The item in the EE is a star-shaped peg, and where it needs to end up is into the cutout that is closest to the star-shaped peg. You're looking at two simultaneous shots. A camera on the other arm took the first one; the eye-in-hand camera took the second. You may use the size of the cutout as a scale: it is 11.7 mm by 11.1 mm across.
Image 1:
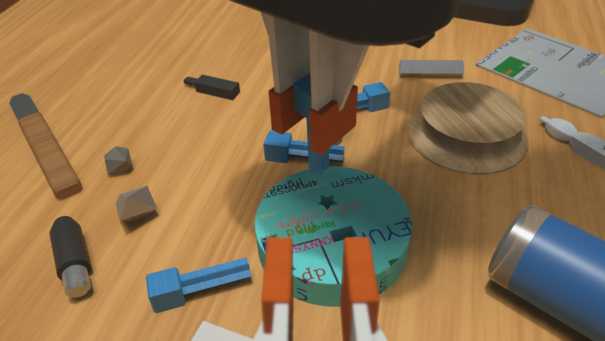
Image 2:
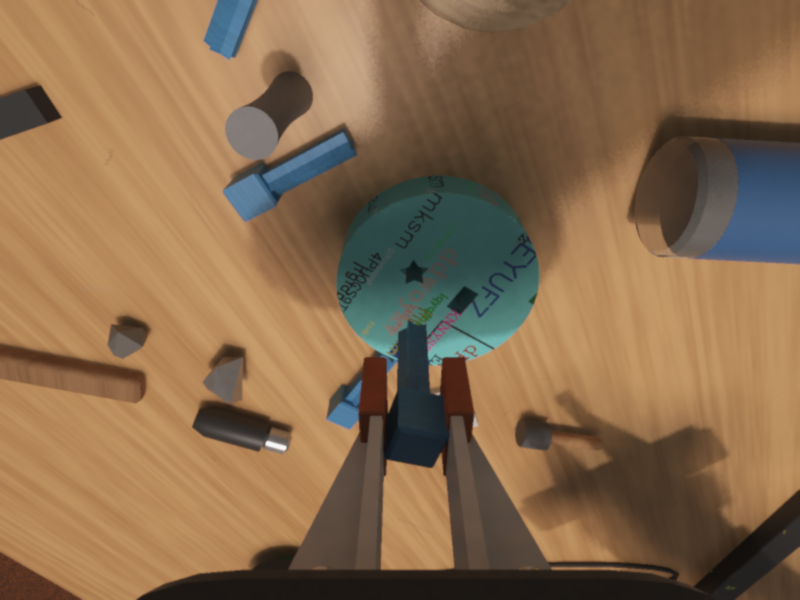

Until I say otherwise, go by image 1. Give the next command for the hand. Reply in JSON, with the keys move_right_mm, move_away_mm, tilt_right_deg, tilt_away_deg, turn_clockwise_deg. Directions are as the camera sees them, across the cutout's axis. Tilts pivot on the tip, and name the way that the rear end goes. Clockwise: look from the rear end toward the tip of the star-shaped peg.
{"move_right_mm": 4.6, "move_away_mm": 4.9, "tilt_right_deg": 1, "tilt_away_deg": 0, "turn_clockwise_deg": 17}
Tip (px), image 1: (318,168)
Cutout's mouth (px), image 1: (327,201)
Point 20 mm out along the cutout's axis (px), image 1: (327,174)
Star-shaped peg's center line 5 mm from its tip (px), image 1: (317,160)
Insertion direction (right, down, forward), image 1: [0.03, 0.73, 0.68]
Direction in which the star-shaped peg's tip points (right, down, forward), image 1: [0.04, 0.73, 0.68]
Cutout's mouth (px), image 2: (413,273)
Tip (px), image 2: (413,331)
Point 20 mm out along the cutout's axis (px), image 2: (415,301)
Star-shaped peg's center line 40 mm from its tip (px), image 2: (415,421)
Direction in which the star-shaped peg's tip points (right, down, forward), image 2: [0.01, -0.56, 0.83]
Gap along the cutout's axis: 28.9 mm
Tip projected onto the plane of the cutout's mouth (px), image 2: (411,287)
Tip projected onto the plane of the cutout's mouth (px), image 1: (318,208)
